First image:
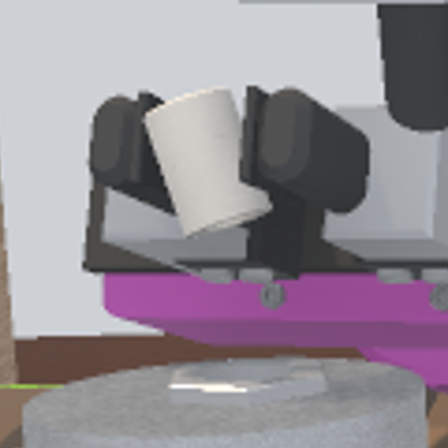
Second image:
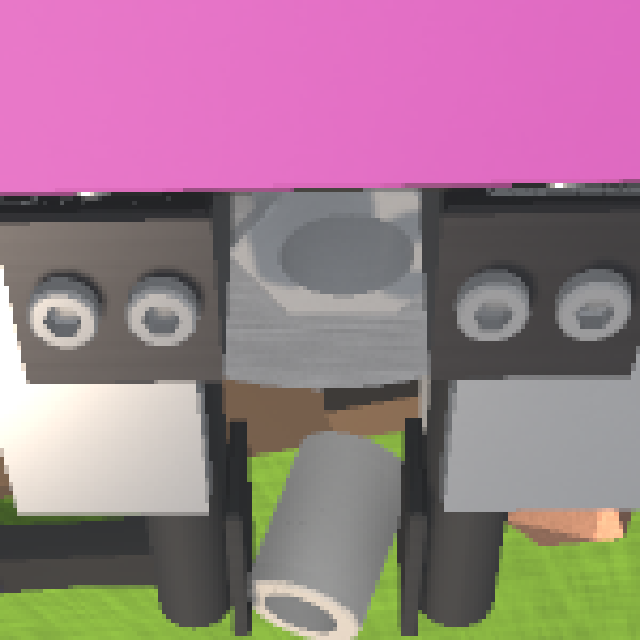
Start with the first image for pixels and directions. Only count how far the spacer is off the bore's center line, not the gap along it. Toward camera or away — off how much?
5.1 mm toward the camera.
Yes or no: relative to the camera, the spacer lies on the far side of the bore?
No
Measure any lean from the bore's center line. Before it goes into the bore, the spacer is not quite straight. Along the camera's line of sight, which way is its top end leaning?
Away from the camera
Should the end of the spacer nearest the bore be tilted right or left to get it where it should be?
left
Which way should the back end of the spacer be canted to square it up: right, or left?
It should be canted right.
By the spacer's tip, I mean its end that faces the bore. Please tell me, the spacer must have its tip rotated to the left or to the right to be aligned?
To the left.
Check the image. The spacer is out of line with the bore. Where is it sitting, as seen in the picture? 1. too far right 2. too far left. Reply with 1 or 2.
2
